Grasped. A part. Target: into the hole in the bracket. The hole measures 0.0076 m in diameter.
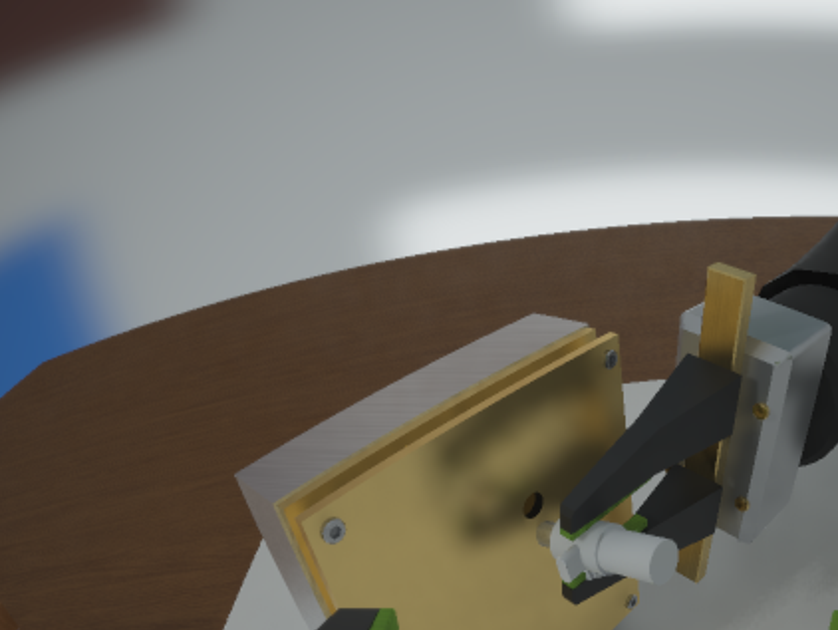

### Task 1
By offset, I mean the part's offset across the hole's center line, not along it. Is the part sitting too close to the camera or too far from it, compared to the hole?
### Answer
Too close

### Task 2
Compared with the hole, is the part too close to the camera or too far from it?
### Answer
Too close

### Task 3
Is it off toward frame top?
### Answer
No

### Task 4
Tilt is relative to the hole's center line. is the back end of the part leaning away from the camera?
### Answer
no

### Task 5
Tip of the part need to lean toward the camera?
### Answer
Yes

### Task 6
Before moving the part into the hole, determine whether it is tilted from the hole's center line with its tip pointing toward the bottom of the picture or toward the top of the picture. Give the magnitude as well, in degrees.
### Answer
8.3° down

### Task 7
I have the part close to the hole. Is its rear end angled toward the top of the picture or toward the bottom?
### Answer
Top
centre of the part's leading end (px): [544, 533]
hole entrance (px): [533, 505]
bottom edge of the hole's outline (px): [527, 518]
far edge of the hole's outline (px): [541, 509]
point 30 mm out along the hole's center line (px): [621, 544]
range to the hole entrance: 18.0 cm
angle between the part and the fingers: 88.7°
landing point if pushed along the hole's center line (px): [522, 522]
